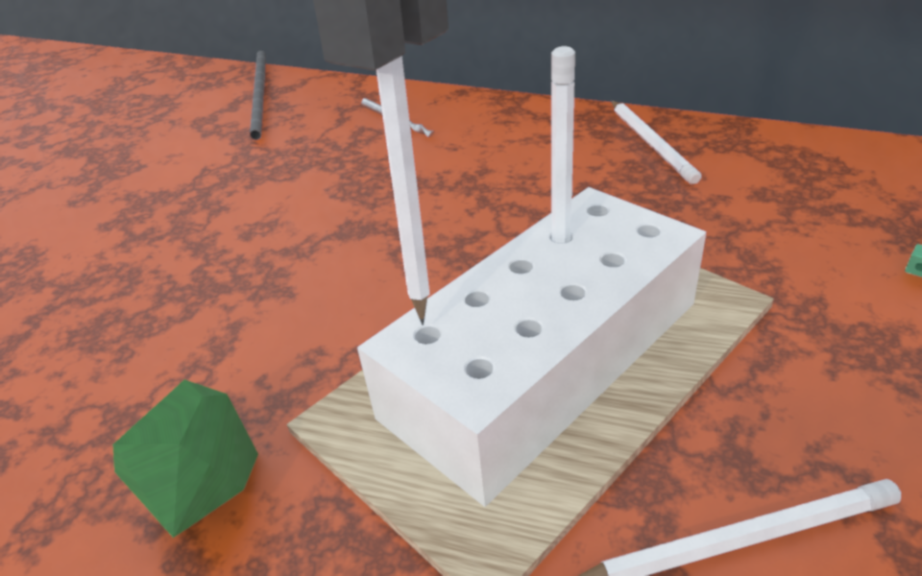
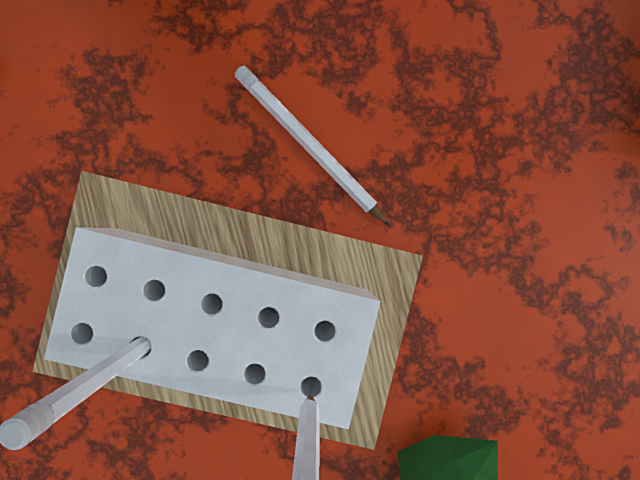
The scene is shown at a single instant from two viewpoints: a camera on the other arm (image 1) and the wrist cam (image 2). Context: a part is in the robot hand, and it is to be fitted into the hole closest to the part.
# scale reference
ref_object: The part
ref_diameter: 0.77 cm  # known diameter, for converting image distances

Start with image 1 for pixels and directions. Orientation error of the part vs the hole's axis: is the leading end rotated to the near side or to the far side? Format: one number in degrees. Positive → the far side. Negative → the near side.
-2

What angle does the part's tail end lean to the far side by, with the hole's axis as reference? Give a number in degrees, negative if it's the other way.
2

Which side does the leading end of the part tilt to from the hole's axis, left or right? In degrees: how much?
1° left

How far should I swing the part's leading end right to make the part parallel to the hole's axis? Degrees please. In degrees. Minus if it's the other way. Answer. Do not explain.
1

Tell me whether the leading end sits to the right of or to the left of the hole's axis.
left

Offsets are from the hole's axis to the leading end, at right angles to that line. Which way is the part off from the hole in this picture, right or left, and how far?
Left, 1 mm

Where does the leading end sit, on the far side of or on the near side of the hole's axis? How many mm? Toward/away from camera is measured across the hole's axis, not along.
1 mm to the far side

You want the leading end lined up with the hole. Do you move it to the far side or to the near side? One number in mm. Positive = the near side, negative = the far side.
1

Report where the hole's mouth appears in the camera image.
(427, 334)

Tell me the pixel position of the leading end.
(422, 324)

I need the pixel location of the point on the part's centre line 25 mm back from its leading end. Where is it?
(415, 266)

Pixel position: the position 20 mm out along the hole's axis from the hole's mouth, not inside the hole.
(420, 290)

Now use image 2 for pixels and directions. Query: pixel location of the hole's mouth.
(311, 387)

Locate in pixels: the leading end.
(310, 394)

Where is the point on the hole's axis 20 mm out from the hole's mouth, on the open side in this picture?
(311, 406)

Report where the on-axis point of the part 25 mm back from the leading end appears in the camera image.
(309, 421)

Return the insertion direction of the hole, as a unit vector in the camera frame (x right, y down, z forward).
[-0.04, -0.02, 1.00]

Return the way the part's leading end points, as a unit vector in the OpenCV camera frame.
[0.00, -0.01, 1.00]

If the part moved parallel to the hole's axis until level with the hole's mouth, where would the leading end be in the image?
(310, 391)

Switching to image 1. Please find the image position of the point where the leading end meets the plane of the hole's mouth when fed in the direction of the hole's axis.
(424, 332)

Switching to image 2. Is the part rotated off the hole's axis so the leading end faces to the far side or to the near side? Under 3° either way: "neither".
neither
